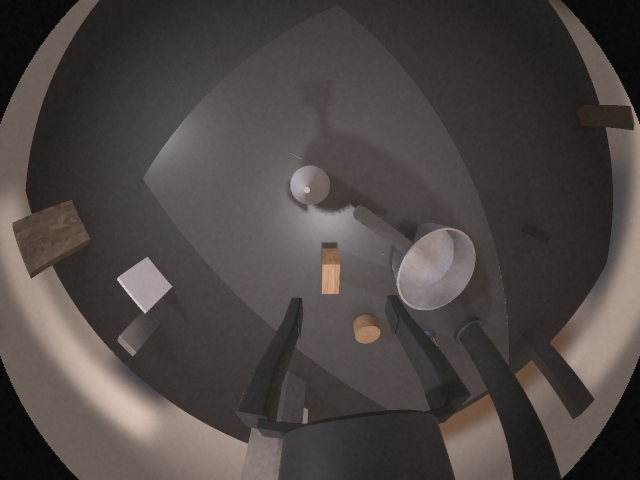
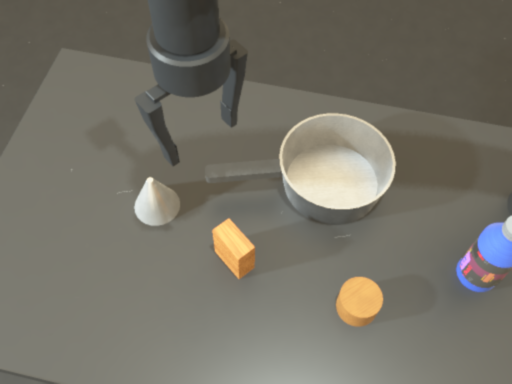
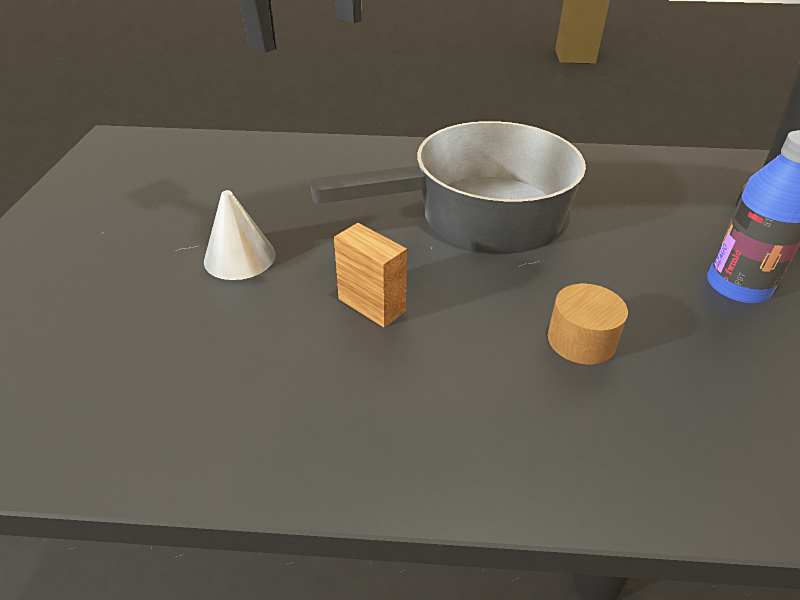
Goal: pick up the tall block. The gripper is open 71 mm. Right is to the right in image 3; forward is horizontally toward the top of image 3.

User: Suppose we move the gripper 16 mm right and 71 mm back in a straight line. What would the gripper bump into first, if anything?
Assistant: Nothing
